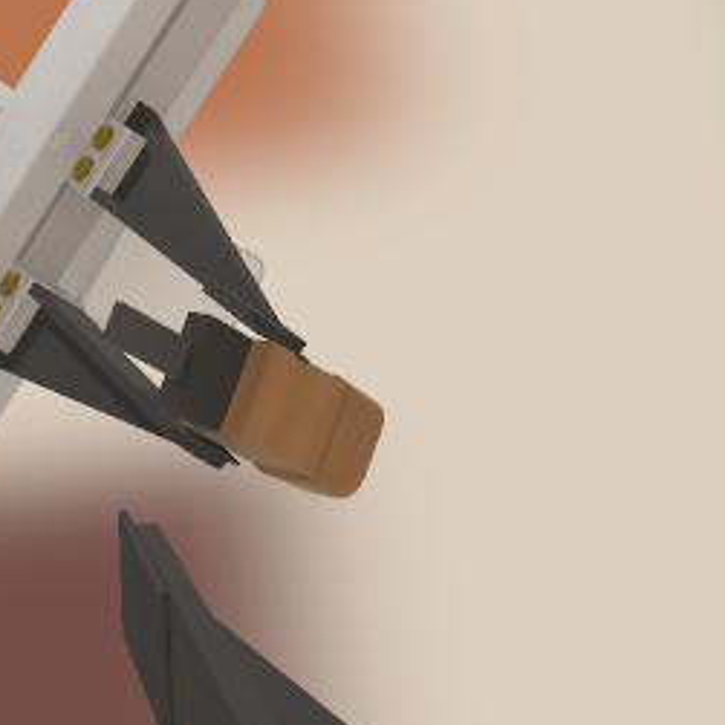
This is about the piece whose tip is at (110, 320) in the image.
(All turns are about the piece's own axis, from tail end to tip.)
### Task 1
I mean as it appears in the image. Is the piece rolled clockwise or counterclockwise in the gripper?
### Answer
counterclockwise
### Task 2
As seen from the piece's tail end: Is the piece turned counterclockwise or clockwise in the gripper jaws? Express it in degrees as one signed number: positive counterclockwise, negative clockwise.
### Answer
-19.8
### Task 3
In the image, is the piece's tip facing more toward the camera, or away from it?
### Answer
toward
